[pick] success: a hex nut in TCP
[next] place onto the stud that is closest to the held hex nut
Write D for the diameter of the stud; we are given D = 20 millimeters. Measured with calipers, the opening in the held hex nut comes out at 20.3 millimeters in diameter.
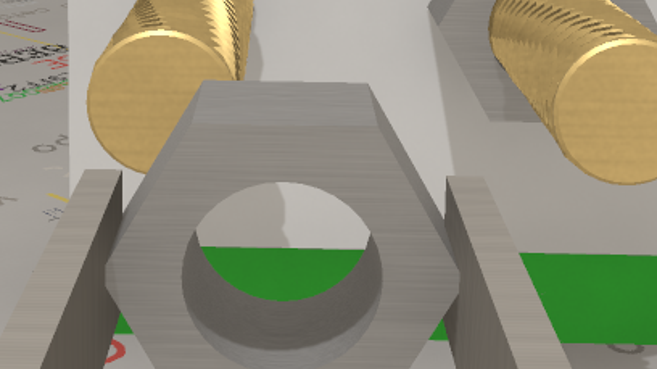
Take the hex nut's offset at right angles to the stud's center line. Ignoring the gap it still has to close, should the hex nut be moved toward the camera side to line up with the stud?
Yes
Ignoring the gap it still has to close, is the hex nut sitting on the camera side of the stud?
No
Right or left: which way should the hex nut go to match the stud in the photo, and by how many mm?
Left, 16.8 mm
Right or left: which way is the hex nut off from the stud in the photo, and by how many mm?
Right, 16.8 mm
